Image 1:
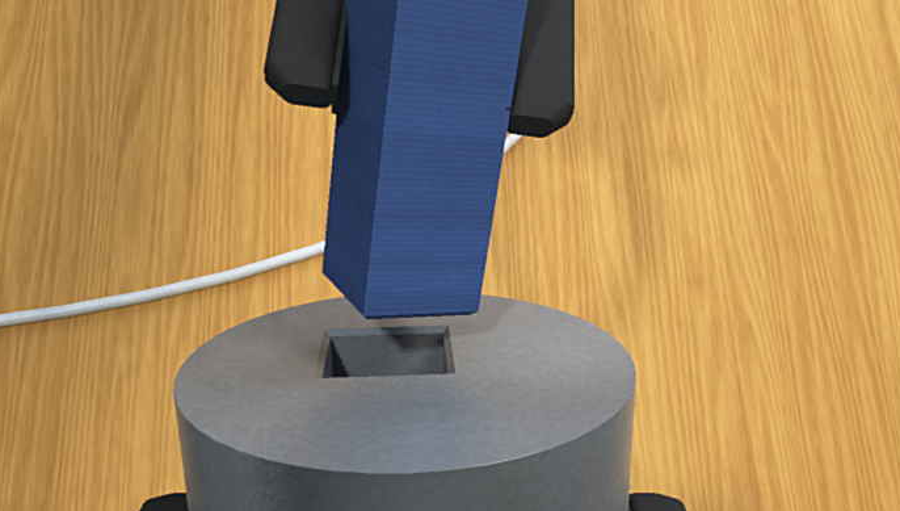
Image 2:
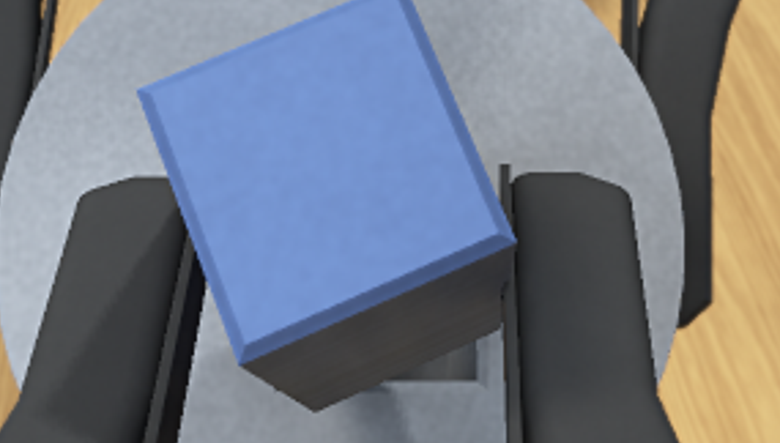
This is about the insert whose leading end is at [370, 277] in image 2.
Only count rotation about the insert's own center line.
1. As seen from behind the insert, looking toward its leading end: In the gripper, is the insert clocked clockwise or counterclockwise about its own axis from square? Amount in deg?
Counterclockwise, 23°
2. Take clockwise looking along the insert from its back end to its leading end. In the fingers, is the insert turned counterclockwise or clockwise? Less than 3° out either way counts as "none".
Counterclockwise
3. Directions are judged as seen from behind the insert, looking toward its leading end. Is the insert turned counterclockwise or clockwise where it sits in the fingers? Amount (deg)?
Counterclockwise, 23°
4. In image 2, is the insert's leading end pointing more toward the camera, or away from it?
Away
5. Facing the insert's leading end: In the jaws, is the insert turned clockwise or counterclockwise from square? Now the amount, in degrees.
Clockwise, 23°
